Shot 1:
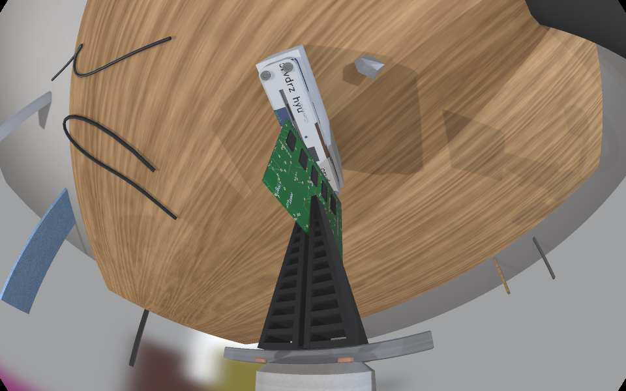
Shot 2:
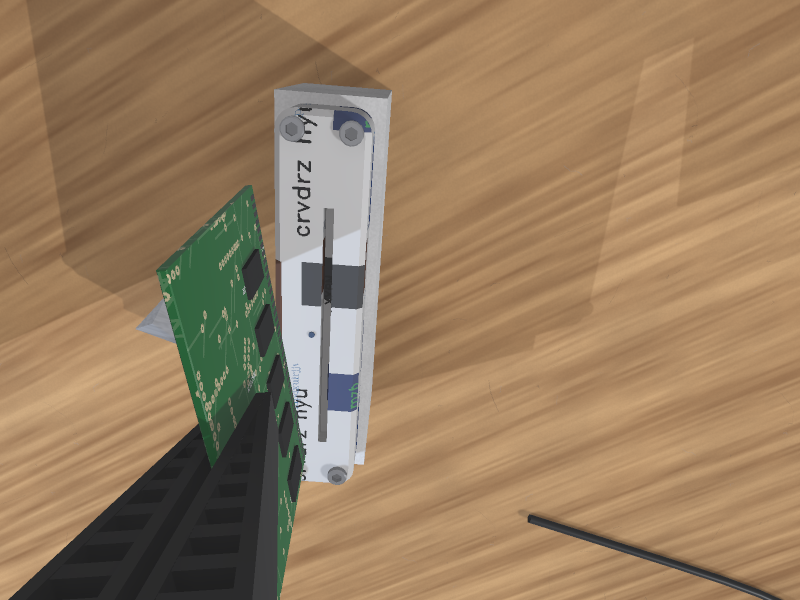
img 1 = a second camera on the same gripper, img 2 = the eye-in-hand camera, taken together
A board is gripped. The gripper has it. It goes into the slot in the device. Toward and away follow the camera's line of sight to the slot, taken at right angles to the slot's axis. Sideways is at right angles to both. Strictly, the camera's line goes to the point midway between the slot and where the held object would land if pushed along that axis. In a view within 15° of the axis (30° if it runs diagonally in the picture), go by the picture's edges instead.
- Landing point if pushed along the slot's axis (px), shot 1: [317, 147]
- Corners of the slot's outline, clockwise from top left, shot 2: [323, 209], [334, 210], [326, 441], [317, 440]
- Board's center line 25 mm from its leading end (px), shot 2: [261, 383]
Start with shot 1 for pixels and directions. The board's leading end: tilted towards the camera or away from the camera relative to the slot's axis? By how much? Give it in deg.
Towards, 1°
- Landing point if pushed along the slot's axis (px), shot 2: [295, 298]
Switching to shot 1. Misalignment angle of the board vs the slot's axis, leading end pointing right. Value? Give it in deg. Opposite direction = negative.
3
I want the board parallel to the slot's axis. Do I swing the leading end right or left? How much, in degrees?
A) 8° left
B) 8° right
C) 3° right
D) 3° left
D
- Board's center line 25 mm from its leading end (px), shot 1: [315, 189]
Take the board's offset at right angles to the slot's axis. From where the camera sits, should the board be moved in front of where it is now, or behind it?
in front
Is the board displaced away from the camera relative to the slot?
Yes
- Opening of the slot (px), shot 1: [300, 138]
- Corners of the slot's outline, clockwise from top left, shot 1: [278, 91], [283, 89], [318, 177], [315, 178]
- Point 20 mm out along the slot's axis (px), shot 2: [315, 366]
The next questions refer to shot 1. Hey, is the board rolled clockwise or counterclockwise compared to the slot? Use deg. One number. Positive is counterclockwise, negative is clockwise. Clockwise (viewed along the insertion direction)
10
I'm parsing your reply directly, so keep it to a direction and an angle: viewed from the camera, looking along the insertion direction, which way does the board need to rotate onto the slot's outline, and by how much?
clockwise 10°
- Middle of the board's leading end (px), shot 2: [278, 334]
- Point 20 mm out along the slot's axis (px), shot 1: [298, 151]
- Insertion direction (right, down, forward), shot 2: [0.01, -0.39, 0.92]
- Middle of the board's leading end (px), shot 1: [317, 165]
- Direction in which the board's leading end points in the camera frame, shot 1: [0.06, -0.69, 0.73]
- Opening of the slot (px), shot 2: [325, 335]
